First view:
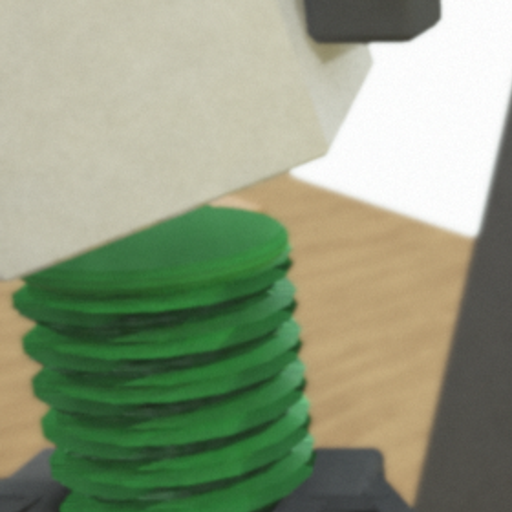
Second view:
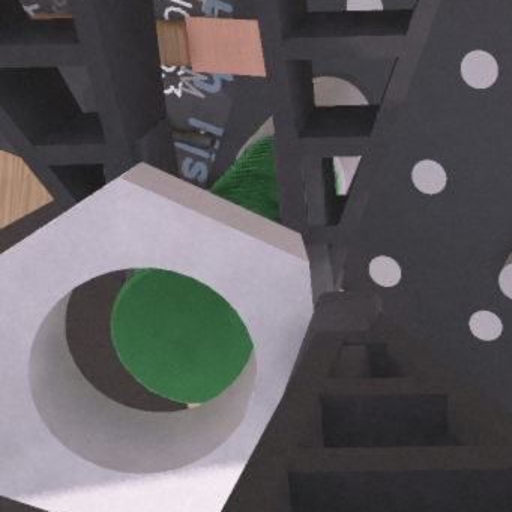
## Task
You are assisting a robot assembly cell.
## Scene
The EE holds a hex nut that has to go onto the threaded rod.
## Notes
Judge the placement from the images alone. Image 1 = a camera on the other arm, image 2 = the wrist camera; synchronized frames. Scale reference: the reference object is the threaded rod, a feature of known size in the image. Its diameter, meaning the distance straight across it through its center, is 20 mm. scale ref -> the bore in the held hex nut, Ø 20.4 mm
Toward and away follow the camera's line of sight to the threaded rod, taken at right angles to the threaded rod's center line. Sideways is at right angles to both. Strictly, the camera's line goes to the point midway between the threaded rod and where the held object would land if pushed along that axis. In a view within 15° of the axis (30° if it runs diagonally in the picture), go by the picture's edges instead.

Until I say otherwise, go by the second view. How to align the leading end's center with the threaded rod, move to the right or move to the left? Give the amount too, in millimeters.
0.9 mm right
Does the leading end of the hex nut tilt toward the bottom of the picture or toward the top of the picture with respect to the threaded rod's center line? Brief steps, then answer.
Leading end at (163, 326)
10 mm back along its center line: (153, 351)
If it were straight, that would be at (133, 367)
The difference has a component of 13.7 px toward the top of the picture
At about 8.9 px/mm, that's 13.7 / 8.9 = 1.5 mm
Its back end leans asin(1.5 / 10) = 9° that way, so its leading end points toward the bottom of the picture
So: Down
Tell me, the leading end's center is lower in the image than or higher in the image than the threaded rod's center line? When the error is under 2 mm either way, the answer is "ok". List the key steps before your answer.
Leading end at (163, 326), threaded rod at (190, 336)
Gap along the axis ≈ 6.0 mm
Pushed straight on, it lands at (178, 305)
Its miss has a component of 31.3 px toward the top of the picture
Scale that way ≈ 7.71 px/mm
Offset = 31.3 / 7.71 = 4.1 mm
So: Higher
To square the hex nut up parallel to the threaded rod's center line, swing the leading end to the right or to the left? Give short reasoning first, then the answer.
Leading end at (163, 326)
10 mm back along its center line: (153, 351)
If it were straight, that would be at (133, 367)
The difference has a component of 21.1 px to the right
At about 9.88 px/mm, that's 21.1 / 9.88 = 2.1 mm
Its back end leans asin(2.1 / 10) = 12° that way, so its leading end points to the left
So: Right
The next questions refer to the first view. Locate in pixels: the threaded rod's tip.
(150, 234)
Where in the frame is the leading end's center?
(125, 161)
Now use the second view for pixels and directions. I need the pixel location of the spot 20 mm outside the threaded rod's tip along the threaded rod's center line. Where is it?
(135, 421)
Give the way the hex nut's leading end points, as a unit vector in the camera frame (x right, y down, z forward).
[-0.24, -0.21, 0.95]
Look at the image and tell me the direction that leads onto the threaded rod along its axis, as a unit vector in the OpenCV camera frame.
[-0.02, -0.37, 0.93]
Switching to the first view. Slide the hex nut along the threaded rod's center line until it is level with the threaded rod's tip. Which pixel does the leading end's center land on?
(141, 250)
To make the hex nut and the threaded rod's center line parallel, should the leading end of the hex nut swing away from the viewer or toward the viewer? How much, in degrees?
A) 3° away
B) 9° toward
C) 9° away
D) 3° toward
D
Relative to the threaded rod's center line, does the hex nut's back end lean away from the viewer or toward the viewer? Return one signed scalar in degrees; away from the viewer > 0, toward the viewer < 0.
-3
